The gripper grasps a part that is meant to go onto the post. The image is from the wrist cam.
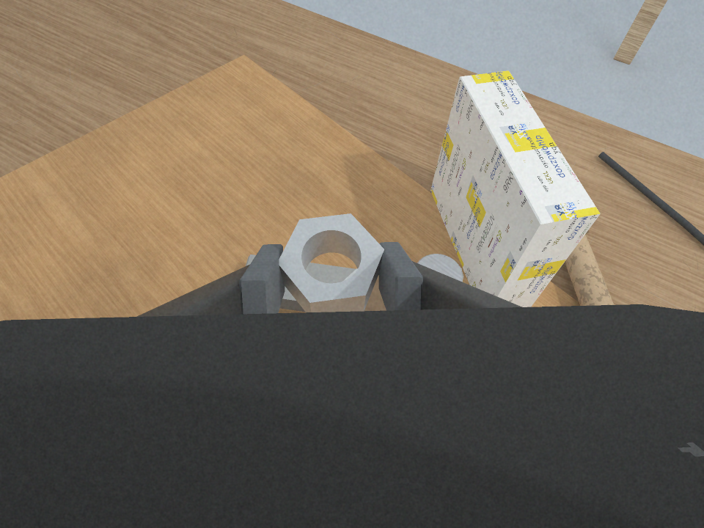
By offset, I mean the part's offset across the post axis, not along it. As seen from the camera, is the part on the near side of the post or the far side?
near
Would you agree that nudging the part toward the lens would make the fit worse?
Yes
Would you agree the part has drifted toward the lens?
Yes
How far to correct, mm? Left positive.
-32 mm
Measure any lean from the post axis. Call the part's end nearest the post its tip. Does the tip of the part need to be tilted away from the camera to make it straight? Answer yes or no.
no
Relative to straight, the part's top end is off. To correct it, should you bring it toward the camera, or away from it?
away
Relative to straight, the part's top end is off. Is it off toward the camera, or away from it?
toward
